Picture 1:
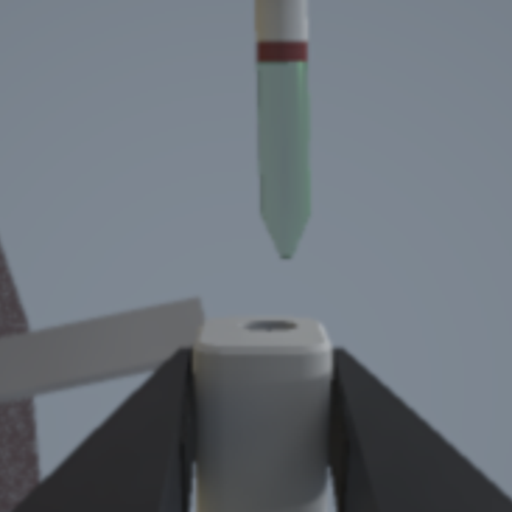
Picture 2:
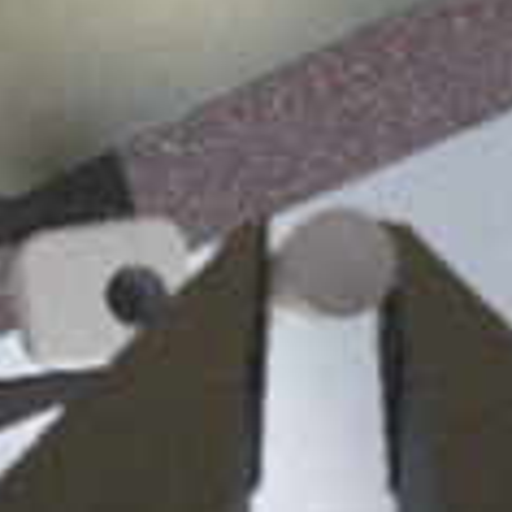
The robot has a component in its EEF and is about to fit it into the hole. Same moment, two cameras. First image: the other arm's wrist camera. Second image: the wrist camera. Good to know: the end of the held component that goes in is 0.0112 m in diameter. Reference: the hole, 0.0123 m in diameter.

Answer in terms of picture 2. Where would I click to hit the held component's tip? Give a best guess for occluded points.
(250, 300)
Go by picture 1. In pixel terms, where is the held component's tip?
(286, 257)
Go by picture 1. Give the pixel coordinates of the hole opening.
(268, 325)
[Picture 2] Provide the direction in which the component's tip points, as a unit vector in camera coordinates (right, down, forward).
[-0.14, 0.11, 0.98]
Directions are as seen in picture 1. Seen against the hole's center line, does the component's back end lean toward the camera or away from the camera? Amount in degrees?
toward, 5 degrees
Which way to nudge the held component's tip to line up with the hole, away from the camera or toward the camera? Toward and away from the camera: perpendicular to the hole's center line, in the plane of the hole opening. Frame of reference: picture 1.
toward
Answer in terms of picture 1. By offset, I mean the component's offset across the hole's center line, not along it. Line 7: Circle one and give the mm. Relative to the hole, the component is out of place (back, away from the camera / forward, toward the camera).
Back, away from the camera, 19.0 mm
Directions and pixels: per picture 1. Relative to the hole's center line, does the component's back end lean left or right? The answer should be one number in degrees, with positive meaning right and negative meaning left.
-1
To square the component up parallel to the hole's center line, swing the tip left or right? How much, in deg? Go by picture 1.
left, 1 degree
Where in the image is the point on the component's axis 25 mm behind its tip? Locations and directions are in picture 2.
(268, 293)
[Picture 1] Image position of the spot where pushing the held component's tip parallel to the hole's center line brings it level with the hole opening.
(285, 310)
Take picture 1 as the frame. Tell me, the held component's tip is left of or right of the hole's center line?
right
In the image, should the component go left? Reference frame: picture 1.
Yes
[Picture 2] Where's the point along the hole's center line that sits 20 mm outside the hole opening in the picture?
(151, 291)
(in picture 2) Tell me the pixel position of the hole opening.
(136, 295)
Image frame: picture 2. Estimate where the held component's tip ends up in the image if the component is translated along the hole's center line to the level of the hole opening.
(237, 303)
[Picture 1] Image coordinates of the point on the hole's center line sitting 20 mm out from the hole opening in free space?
(268, 228)
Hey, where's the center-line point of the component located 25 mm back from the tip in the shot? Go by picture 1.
(284, 146)
